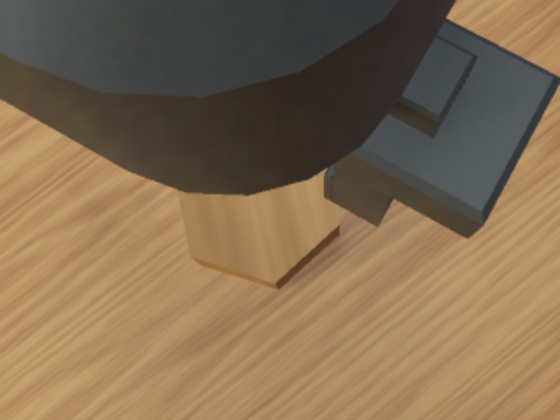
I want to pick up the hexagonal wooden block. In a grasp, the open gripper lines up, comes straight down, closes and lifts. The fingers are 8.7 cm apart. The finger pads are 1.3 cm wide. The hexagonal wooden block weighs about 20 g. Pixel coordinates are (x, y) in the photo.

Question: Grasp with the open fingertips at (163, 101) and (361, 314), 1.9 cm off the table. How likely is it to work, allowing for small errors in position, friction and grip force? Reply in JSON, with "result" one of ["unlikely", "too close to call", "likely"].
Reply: {"result": "too close to call"}
